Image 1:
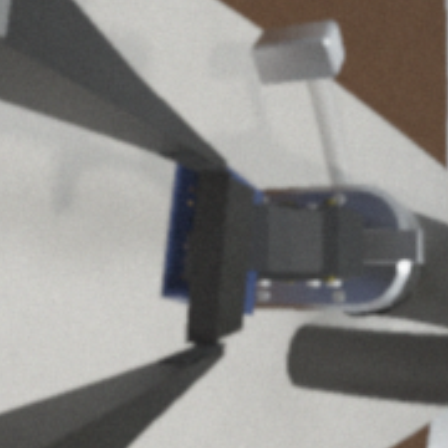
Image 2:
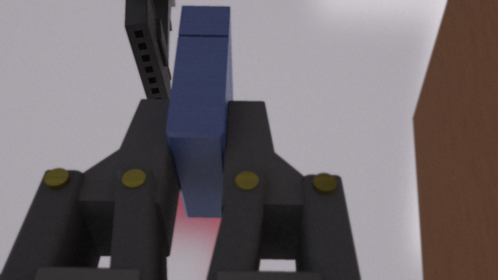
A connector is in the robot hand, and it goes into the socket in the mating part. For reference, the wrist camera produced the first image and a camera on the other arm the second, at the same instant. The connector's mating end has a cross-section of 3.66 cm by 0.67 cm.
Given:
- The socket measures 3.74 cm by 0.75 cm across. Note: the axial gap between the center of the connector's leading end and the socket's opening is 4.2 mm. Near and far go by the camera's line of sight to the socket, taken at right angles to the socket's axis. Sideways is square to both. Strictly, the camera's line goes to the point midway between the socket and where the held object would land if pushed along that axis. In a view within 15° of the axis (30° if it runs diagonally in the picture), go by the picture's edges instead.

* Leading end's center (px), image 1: (236, 258)
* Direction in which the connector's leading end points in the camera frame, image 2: [0.15, 0.70, -0.70]
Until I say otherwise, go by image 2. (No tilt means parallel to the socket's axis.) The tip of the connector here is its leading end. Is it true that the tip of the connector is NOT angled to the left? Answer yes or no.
yes
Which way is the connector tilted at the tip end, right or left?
Right
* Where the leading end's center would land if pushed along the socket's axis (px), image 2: (149, 85)
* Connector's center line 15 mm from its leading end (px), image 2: (149, 47)
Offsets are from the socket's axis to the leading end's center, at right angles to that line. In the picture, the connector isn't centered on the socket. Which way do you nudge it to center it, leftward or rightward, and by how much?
Rightward, 17 mm
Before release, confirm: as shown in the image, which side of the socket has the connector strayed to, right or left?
Left
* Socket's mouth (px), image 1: (184, 223)
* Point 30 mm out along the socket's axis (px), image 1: (120, 190)
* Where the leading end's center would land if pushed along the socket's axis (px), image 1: (243, 261)
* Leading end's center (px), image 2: (150, 75)
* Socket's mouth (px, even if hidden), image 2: (211, 62)
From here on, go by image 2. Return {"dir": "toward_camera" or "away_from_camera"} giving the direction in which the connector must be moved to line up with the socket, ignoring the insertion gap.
{"dir": "toward_camera"}
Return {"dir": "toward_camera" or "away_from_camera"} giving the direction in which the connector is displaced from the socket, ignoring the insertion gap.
{"dir": "away_from_camera"}
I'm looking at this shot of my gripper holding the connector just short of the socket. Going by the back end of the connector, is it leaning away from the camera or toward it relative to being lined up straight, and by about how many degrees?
Away from the camera, 14°
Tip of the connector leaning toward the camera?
Yes
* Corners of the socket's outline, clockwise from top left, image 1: (181, 162), (203, 159), (189, 290), (166, 289)
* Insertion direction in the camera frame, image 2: [-0.02, 0.84, -0.54]
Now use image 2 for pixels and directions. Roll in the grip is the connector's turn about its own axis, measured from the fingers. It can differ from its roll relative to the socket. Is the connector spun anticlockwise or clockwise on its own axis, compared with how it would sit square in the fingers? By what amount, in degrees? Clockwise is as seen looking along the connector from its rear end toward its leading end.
Clockwise, 5 deg
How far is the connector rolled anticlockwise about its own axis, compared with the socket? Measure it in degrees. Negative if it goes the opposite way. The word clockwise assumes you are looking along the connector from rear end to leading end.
-5
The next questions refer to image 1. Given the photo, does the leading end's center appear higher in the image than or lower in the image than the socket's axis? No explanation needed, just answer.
Lower
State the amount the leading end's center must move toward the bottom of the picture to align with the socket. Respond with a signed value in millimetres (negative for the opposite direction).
-2
